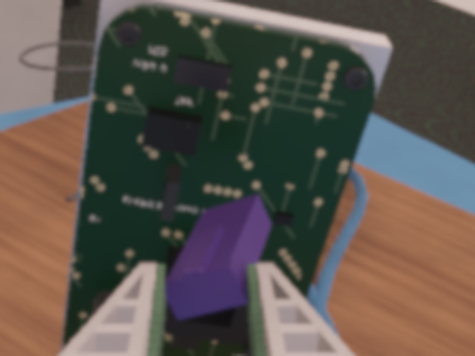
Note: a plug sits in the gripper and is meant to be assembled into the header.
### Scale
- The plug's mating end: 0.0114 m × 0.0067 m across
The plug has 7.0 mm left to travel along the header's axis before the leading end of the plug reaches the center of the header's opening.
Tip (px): (237, 216)
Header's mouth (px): (207, 311)
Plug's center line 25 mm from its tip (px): (205, 288)
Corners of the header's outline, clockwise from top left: (183, 294), (237, 303), (230, 328), (177, 319)
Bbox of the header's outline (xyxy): [177, 294, 237, 328]
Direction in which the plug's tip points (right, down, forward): [0.24, -0.52, 0.82]
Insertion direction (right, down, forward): [0.00, -0.56, 0.83]
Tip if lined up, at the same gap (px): (207, 332)

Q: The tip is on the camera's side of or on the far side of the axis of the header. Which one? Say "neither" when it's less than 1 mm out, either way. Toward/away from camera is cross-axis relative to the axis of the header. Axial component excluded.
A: Camera's side

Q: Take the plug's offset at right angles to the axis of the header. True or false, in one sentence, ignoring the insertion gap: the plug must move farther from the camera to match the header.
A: True, it must move farther from the camera.

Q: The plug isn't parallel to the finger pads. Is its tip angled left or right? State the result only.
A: Right

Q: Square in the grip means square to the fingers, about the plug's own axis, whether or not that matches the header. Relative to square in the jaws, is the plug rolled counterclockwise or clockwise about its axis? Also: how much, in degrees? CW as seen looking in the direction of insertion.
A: Counterclockwise, 25°

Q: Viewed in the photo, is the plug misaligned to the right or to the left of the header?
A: Right

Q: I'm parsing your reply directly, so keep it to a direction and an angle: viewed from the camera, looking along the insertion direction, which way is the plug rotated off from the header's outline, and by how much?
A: counterclockwise 37°
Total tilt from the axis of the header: 14°
